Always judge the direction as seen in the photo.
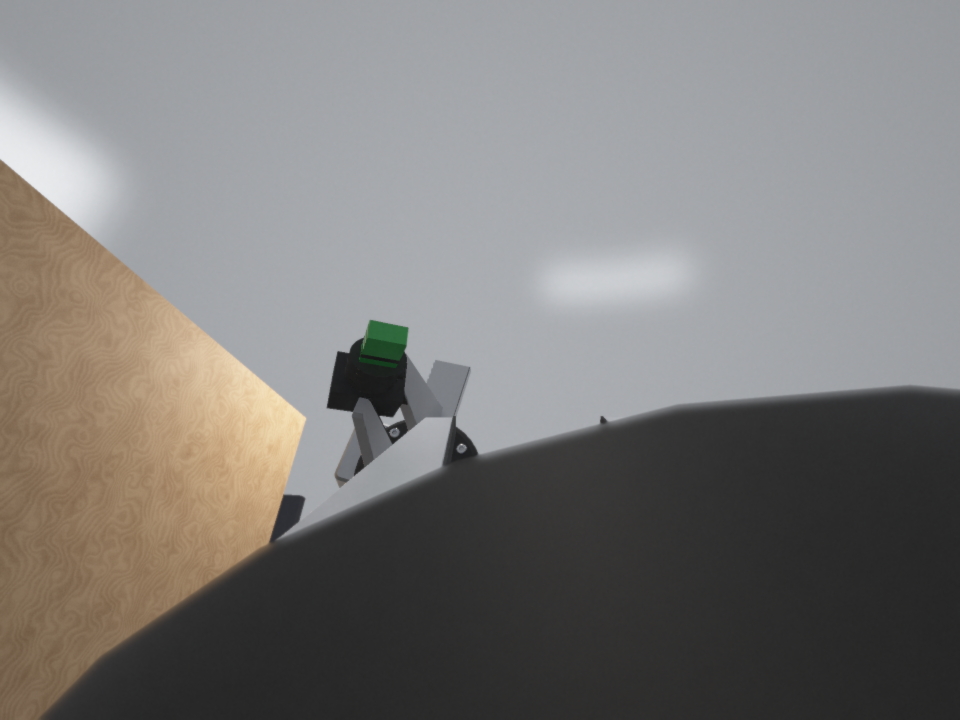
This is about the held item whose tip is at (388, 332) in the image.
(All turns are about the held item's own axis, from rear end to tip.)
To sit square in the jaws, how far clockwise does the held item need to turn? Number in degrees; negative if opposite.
+14

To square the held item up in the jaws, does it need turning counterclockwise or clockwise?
clockwise
